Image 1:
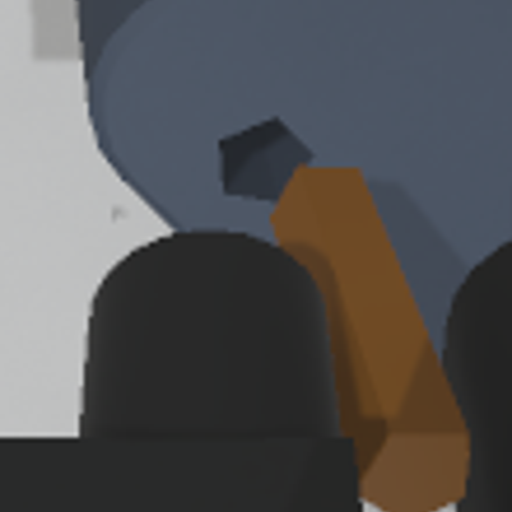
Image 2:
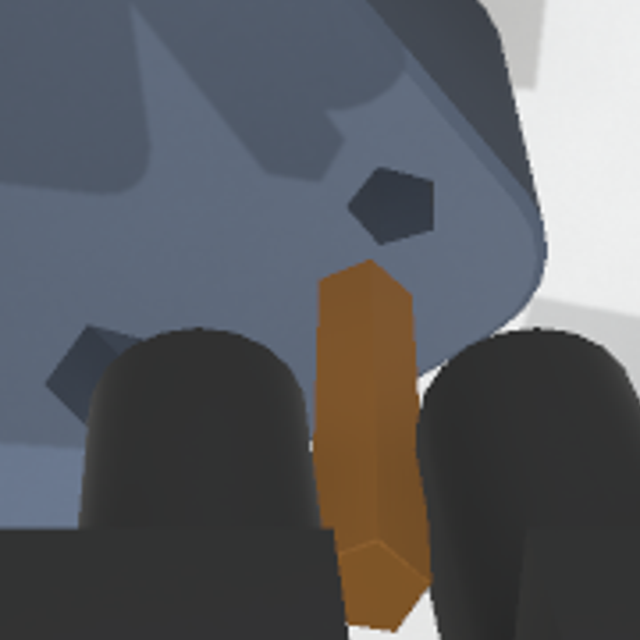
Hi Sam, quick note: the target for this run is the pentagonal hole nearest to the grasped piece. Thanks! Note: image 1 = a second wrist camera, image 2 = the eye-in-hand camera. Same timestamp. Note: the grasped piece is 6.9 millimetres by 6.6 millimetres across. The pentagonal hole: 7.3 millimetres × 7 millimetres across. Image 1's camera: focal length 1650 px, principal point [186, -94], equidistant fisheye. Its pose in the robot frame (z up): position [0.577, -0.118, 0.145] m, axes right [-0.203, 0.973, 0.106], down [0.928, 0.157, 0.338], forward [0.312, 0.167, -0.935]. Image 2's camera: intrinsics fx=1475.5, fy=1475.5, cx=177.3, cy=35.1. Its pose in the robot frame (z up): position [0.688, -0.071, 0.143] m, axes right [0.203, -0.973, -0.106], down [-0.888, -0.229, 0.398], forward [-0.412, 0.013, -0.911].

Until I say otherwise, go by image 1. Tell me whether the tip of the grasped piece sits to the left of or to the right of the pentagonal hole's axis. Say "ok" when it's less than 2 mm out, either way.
Right
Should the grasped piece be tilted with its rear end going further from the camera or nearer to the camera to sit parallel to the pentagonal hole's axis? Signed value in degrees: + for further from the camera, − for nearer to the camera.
0
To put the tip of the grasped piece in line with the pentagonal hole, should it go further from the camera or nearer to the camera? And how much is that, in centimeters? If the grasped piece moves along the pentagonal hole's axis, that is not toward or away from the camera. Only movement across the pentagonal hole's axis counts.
Further, 0.1 cm
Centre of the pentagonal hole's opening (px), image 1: [263, 162]
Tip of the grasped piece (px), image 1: [321, 204]
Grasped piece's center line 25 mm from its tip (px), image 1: [401, 428]
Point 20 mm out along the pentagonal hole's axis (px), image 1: [309, 312]
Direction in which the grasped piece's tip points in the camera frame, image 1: [-0.11, -0.34, 0.94]
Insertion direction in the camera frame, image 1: [-0.11, -0.34, 0.94]
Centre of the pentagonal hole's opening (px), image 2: [393, 206]
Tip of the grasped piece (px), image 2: [362, 298]
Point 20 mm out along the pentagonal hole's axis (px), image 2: [402, 354]
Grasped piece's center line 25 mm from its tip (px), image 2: [366, 535]
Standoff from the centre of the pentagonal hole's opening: 1.0 cm
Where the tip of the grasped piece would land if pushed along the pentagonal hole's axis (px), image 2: [361, 227]
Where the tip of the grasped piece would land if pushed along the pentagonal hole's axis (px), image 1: [296, 134]
